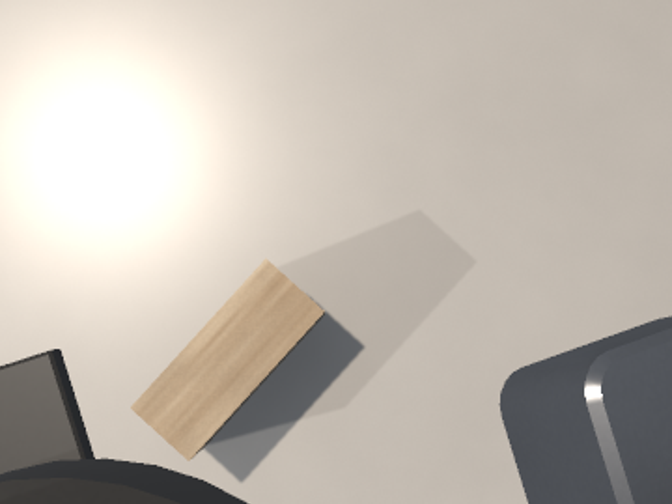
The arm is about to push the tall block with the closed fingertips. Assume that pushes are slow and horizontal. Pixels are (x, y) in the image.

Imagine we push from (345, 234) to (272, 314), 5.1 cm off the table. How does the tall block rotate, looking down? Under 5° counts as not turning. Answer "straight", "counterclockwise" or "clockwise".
straight
